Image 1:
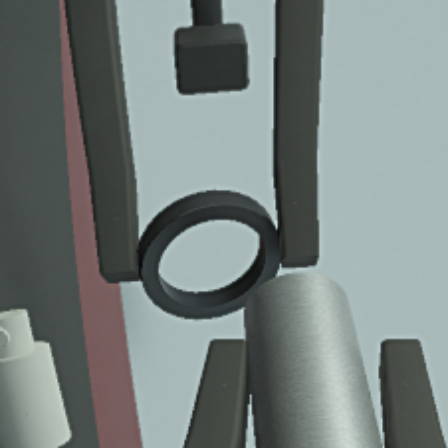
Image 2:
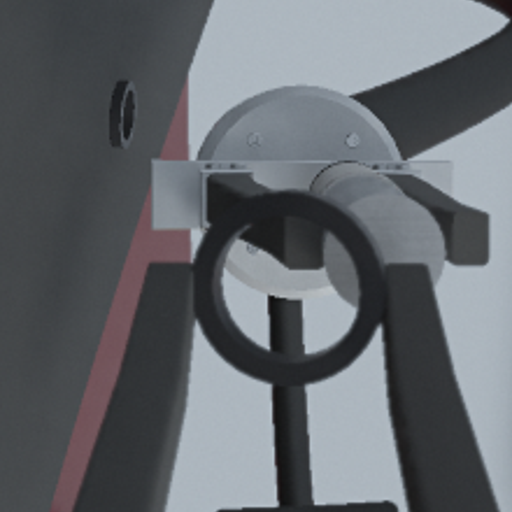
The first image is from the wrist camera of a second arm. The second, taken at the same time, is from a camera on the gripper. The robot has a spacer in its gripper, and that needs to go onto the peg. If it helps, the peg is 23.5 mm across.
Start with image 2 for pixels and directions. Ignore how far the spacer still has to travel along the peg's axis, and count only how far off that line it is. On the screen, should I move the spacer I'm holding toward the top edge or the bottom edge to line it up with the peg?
top
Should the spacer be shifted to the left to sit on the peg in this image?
No
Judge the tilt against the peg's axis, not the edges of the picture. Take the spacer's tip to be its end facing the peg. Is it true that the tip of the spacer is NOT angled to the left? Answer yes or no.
yes
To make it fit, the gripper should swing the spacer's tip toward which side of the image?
Left
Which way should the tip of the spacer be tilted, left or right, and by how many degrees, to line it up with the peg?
Left, 12 degrees
